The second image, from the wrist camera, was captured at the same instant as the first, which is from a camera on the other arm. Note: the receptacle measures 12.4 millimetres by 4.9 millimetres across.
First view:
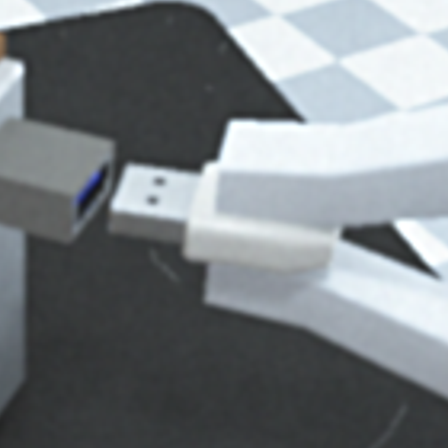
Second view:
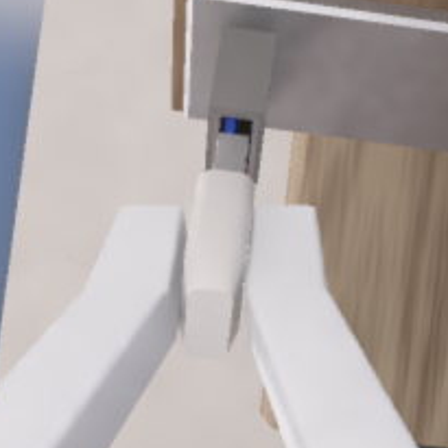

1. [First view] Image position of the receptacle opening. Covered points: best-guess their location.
(91, 192)
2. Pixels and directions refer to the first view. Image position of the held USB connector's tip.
(118, 198)
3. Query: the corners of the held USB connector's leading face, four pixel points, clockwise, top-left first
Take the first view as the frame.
(127, 163), (125, 189), (108, 233), (110, 207)
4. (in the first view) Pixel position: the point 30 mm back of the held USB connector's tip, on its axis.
(314, 227)
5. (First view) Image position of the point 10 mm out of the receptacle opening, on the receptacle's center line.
(152, 208)
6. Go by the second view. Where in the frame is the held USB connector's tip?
(231, 166)
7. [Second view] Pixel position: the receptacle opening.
(234, 146)
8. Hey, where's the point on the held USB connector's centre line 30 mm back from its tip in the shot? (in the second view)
(210, 305)
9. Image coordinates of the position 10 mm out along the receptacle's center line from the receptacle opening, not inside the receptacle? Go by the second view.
(226, 195)
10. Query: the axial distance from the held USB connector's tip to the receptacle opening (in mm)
4.3 mm
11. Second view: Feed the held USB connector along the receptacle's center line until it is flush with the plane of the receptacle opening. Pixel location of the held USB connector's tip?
(234, 145)
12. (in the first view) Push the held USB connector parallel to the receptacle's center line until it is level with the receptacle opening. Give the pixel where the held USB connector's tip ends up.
(92, 191)
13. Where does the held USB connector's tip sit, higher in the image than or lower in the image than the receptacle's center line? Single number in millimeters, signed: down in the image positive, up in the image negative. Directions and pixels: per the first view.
-0.1
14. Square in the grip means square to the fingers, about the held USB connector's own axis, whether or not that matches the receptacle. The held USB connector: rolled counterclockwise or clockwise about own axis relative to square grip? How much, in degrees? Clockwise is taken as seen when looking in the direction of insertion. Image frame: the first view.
clockwise, 9°
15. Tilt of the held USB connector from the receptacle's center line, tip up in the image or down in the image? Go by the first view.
down
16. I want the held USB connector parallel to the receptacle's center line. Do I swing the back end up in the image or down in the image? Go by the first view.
down
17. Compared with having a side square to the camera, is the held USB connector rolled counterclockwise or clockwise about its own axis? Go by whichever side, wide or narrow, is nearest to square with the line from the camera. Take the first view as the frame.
counterclockwise
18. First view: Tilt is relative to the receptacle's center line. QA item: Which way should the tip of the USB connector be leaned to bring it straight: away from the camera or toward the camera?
The tip should be leaned 9° away from the camera.
